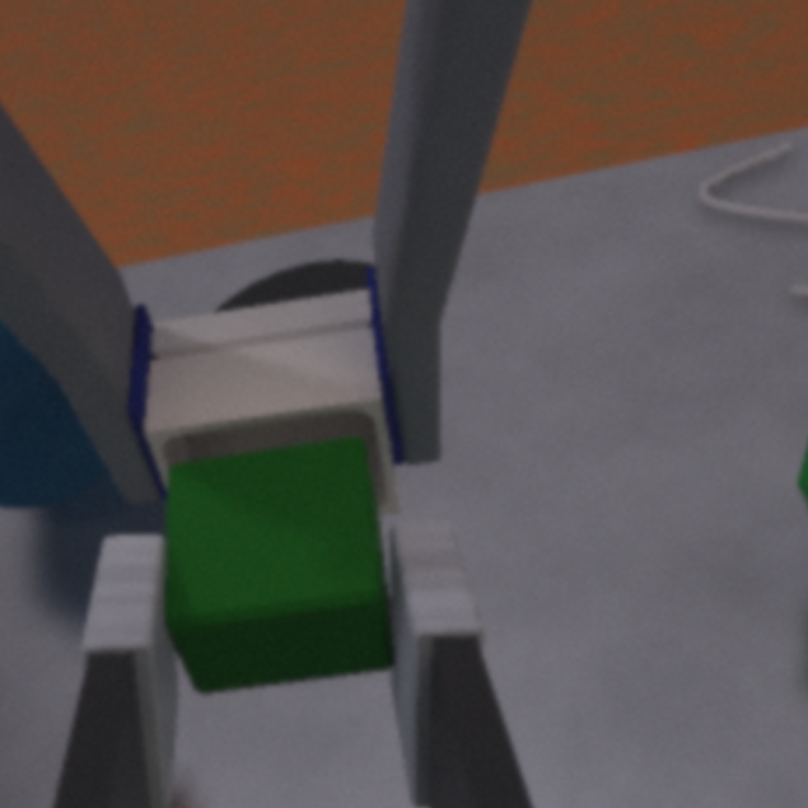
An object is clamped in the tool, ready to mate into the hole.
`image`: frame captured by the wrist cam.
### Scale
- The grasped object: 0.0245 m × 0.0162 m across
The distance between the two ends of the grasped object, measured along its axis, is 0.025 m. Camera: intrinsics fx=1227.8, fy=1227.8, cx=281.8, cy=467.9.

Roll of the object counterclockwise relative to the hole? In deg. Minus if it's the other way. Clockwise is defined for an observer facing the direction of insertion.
0
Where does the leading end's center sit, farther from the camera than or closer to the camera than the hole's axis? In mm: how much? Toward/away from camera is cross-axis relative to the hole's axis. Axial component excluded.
5.6 mm closer
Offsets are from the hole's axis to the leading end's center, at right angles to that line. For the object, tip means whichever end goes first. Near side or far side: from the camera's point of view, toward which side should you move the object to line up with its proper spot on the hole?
Far side
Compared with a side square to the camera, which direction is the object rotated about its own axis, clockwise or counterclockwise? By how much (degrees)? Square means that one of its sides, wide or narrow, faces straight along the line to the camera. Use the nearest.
9 degrees counterclockwise
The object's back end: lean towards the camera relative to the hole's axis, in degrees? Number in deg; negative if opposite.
-2
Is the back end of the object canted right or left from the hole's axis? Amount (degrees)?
1 degree right
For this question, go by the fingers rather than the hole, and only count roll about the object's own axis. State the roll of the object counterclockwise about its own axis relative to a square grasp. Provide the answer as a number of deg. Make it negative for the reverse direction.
9
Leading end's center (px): (276, 486)
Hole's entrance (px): (277, 474)
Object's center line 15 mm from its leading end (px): (280, 582)
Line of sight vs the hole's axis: 47 degrees
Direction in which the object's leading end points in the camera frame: [-0.04, -0.75, 0.66]
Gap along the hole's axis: 7.3 mm
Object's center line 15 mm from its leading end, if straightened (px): (278, 579)
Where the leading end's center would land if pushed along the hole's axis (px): (275, 445)
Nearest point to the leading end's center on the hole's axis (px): (278, 515)
